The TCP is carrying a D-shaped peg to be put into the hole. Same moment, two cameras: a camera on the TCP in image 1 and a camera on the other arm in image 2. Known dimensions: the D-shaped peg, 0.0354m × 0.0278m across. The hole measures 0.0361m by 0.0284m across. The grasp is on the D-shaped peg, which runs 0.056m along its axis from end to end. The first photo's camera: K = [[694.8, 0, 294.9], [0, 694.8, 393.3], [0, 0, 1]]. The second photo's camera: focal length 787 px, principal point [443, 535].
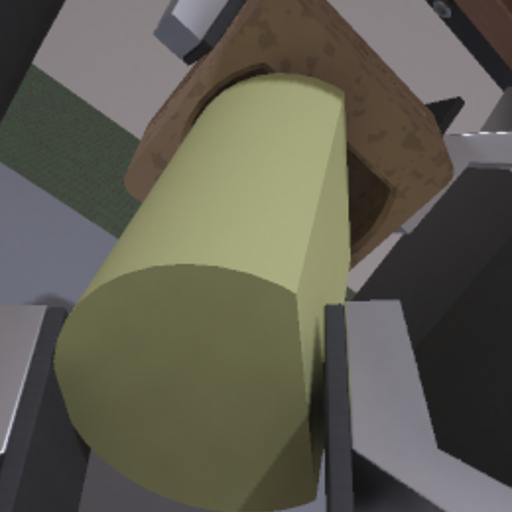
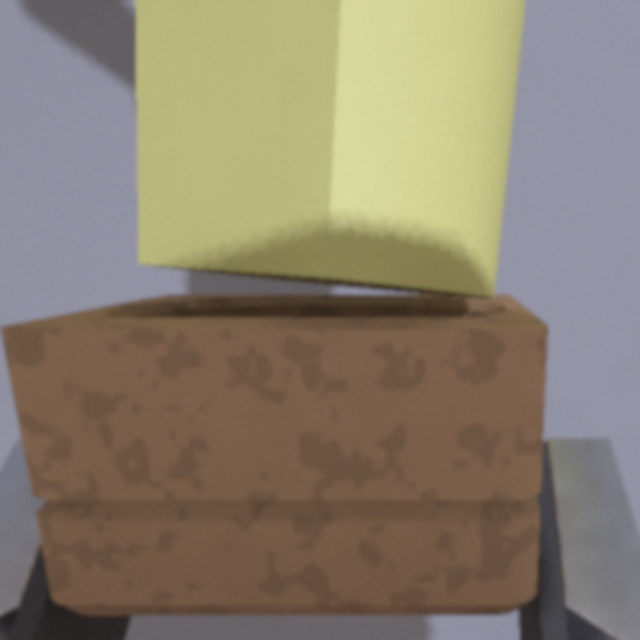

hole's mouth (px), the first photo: [287, 178]
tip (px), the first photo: [287, 184]
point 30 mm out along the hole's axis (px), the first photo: [284, 271]
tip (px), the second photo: [311, 280]
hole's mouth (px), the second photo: [312, 307]
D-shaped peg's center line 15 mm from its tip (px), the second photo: [319, 109]
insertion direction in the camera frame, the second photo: [0.00, 0.94, 0.35]
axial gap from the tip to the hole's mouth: 2 mm
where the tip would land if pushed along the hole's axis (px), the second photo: [313, 307]
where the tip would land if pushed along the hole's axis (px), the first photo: [287, 177]
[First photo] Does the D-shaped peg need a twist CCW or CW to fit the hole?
It needs a 42° twist CCW.
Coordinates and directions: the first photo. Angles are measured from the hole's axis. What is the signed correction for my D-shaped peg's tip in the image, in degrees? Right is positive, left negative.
-7°
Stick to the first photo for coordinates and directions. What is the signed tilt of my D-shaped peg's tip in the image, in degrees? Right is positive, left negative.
7°
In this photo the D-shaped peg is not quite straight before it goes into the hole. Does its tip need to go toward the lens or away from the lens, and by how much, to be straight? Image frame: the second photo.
Away from the lens, 4°
